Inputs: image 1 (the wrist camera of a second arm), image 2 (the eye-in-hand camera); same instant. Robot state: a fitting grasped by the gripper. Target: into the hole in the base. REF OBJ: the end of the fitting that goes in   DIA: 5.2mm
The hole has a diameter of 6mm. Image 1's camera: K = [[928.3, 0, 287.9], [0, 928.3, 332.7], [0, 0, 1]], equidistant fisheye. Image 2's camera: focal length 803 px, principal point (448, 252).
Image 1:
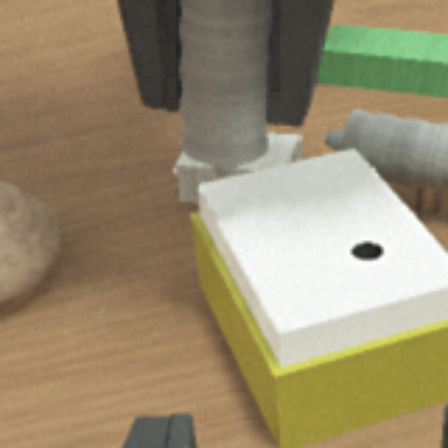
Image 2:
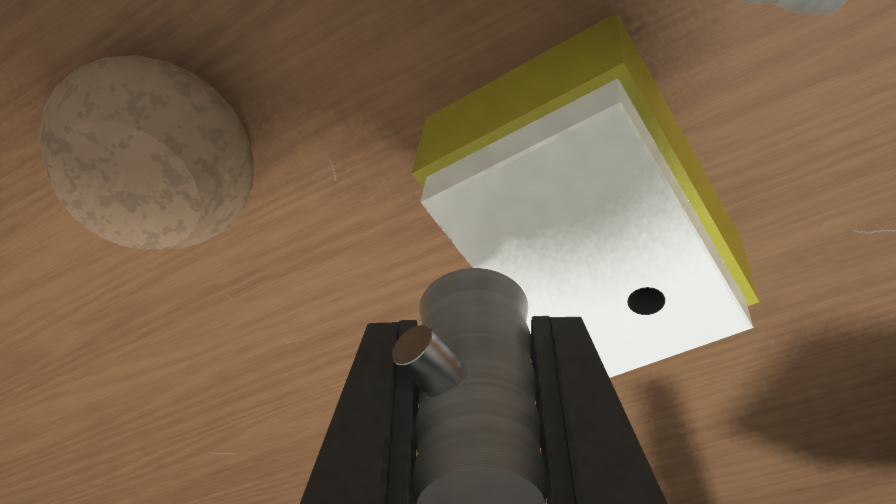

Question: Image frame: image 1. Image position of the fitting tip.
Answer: (224, 172)
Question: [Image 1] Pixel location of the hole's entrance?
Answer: (367, 251)
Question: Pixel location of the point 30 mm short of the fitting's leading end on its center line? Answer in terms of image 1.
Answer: (226, 16)
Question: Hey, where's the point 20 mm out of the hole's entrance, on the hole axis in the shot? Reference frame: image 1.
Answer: (366, 148)
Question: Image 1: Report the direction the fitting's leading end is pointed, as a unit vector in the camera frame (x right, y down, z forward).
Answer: [-0.05, 0.74, 0.67]
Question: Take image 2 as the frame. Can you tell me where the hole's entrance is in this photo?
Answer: (646, 301)
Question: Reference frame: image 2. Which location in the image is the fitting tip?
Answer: (472, 282)
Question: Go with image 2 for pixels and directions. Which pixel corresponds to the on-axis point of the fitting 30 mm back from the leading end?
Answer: (478, 446)
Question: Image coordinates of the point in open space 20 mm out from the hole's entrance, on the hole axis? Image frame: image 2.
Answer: (658, 397)
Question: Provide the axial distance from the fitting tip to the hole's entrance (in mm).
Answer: 8.0 mm
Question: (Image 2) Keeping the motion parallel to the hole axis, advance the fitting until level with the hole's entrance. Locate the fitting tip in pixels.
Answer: (477, 248)
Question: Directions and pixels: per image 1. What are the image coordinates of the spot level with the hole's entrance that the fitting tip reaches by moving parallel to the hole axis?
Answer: (228, 210)
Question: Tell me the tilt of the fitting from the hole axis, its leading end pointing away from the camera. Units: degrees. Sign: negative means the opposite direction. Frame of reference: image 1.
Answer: 1.4
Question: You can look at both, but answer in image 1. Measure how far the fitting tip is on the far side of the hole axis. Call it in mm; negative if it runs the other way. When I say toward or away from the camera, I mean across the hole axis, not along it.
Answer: 15.3
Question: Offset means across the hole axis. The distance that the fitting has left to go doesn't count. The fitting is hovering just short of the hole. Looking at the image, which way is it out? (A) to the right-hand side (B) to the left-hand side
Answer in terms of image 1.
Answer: B
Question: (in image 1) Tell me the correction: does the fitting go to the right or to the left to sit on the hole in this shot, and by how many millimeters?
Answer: To the right, 23.9 millimeters
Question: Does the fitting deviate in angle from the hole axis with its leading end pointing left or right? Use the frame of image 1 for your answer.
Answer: Left
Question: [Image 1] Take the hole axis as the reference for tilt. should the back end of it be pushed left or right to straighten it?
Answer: left
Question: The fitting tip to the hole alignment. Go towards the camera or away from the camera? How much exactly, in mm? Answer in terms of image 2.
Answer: Away, 10.8 mm
